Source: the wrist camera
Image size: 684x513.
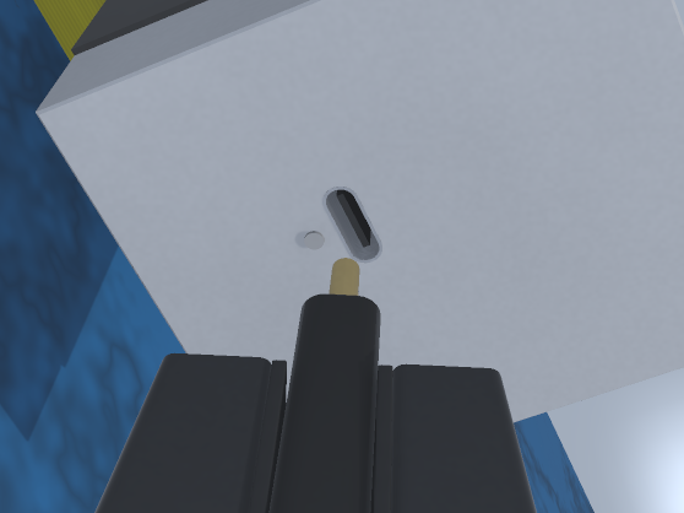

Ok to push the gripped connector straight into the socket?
No. Twist the gripped connector 27° anticlockwise, as seen from its tail end. Then push it straight in.
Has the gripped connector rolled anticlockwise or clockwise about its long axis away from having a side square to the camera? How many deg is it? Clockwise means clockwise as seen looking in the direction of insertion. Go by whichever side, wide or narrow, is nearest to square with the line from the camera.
anticlockwise, 3°
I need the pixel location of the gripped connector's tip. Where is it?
(344, 294)
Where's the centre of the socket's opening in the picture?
(352, 225)
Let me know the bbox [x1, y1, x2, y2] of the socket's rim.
[326, 189, 378, 259]
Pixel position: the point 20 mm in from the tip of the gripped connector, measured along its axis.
(328, 452)
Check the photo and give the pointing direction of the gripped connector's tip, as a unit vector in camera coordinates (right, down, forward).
[0.01, -0.40, 0.91]
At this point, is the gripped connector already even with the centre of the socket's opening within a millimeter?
no
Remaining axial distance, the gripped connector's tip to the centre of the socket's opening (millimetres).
12 mm
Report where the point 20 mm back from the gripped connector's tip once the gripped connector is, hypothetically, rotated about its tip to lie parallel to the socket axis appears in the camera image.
(328, 452)
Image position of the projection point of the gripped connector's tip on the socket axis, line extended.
(345, 295)
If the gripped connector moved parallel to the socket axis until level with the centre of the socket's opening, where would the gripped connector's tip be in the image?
(352, 224)
